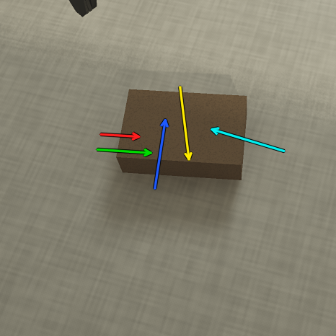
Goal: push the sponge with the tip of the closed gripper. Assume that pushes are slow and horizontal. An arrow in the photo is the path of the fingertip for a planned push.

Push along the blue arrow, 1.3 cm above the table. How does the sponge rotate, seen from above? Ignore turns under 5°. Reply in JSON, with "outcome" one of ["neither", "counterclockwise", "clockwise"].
{"outcome": "clockwise"}
